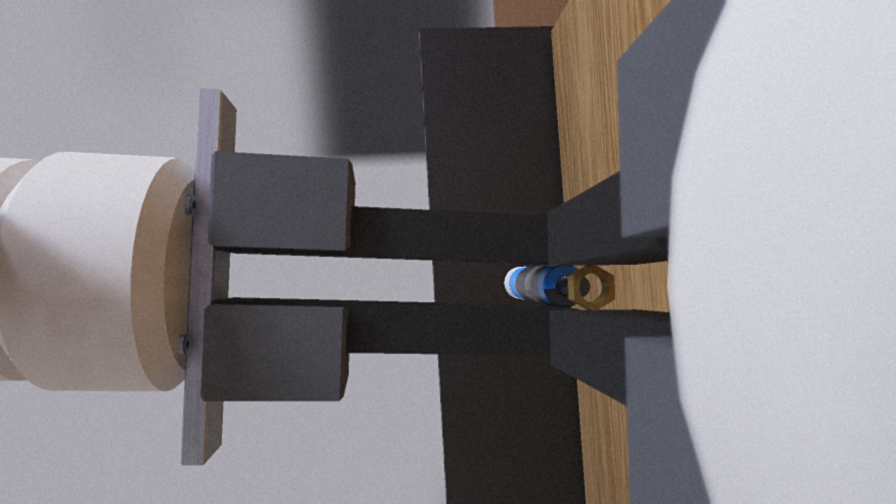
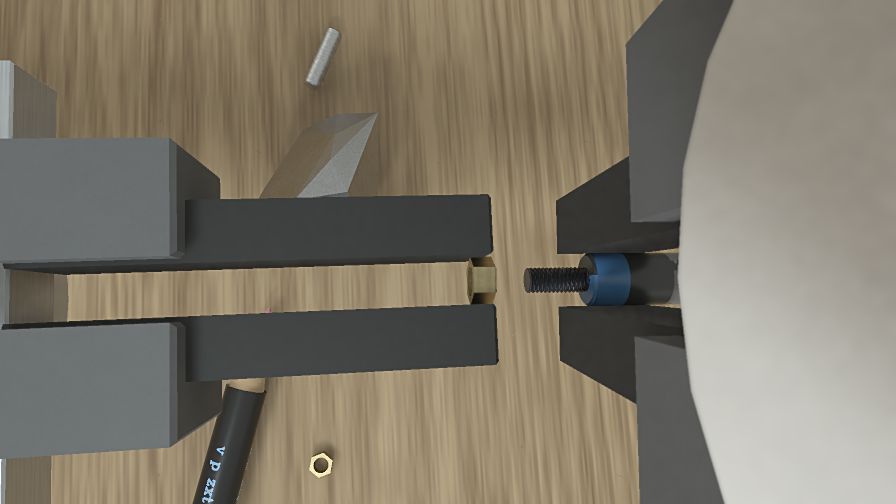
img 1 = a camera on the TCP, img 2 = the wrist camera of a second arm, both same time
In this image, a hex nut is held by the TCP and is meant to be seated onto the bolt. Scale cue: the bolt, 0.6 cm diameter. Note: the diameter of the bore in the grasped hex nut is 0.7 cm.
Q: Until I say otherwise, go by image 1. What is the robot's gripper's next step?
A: It's lined up and straight, so slide it straight on.
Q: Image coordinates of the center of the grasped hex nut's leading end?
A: (587, 287)
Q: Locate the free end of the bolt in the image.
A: (579, 286)
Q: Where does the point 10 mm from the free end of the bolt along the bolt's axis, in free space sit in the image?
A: (591, 287)
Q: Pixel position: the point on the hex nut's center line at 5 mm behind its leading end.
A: (594, 287)
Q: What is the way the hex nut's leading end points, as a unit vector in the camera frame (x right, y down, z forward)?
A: [-0.05, 0.03, 1.00]
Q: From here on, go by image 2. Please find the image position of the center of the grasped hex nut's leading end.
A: (492, 280)
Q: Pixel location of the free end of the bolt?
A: (526, 280)
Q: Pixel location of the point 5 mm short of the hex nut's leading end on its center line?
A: (470, 280)
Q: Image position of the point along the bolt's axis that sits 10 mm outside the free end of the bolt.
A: (483, 280)
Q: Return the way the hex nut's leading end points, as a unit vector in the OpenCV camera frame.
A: [0.99, 0.00, 0.12]
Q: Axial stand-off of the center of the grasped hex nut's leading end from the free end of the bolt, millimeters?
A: 8 mm
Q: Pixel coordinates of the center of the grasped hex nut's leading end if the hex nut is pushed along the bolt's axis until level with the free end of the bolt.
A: (526, 280)
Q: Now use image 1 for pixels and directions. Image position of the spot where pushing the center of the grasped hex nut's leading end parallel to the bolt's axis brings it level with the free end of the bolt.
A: (578, 286)
